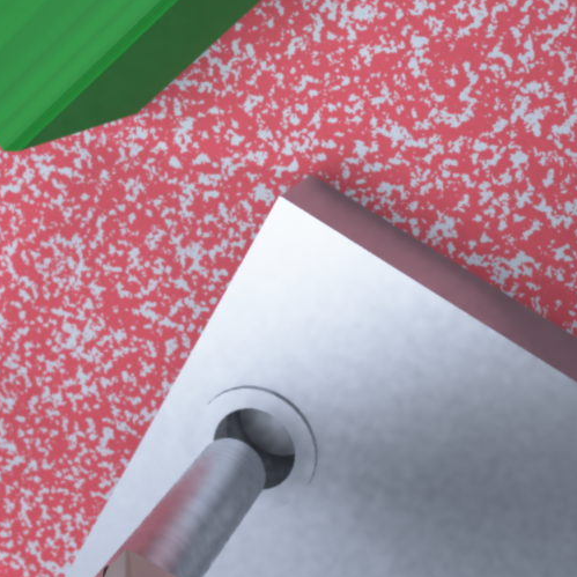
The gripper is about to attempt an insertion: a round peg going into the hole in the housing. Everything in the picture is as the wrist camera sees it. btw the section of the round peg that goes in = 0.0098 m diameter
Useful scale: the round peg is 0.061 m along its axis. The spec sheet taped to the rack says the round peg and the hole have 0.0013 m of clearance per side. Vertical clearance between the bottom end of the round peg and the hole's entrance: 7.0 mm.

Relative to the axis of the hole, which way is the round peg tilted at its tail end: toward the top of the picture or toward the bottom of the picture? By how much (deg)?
up, 0.1°
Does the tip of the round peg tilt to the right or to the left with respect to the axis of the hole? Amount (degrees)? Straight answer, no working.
left, 0.1°
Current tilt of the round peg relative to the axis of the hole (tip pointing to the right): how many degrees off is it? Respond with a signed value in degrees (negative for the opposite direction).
-0.1
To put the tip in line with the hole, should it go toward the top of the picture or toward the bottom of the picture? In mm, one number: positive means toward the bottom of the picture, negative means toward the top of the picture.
-0.5
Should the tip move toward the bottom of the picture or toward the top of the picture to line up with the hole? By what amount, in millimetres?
up, 0.5 mm
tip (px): [231, 471]
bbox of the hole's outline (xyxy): [213, 408, 294, 489]
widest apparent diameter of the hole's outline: 88 px
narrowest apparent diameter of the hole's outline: 75 px
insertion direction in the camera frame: [0.36, -0.16, 0.92]
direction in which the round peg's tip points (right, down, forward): [0.35, -0.16, 0.92]
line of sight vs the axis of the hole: 29.8°
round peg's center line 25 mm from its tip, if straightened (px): [164, 559]
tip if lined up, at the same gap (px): [238, 469]
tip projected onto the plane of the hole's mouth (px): [247, 451]
